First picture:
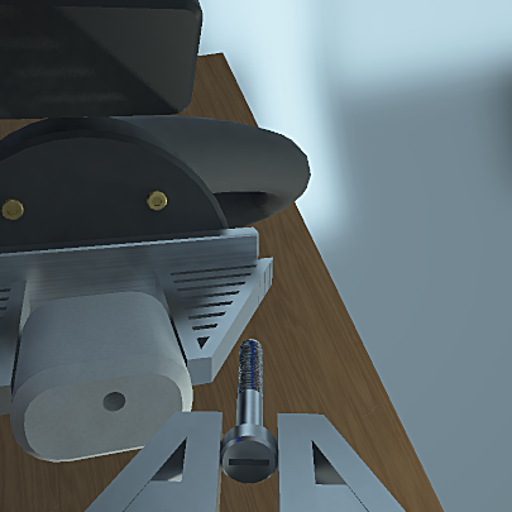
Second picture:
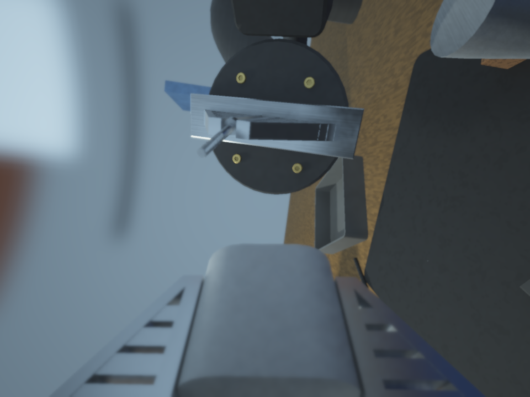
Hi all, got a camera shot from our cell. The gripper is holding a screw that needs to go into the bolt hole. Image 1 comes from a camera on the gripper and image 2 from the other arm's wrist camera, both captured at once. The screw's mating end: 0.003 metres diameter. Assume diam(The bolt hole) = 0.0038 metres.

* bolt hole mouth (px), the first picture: (114, 401)

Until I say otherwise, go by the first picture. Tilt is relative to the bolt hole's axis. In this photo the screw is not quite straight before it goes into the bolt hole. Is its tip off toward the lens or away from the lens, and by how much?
Away from the lens, 5°

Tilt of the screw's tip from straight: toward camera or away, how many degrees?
Away, 5°

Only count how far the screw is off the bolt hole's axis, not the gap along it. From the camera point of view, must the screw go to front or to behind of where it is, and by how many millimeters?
To behind, 14.7 mm

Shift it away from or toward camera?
Away
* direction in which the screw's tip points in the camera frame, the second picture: [-0.32, 0.58, -0.75]
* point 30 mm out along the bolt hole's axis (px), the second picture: (265, 190)
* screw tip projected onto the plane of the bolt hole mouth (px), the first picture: (215, 287)
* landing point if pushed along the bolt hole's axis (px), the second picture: (180, 196)
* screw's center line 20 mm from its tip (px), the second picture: (231, 126)

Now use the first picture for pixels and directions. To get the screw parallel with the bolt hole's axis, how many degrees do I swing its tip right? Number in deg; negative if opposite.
-17

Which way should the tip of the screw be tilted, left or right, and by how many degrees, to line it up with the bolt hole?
Left, 17 degrees
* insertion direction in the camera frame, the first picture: [-0.29, -0.32, 0.90]
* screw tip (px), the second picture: (201, 153)
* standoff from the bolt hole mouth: 20.2 mm
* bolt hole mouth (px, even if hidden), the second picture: (263, 256)
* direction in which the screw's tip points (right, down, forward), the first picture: [0.01, -0.31, 0.95]
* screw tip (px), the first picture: (250, 348)

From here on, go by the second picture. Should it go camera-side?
No.

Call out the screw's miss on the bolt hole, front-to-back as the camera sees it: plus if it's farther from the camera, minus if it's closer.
-14.3 mm

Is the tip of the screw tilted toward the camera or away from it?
away

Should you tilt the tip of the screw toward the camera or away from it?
toward

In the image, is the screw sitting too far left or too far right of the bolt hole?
Left
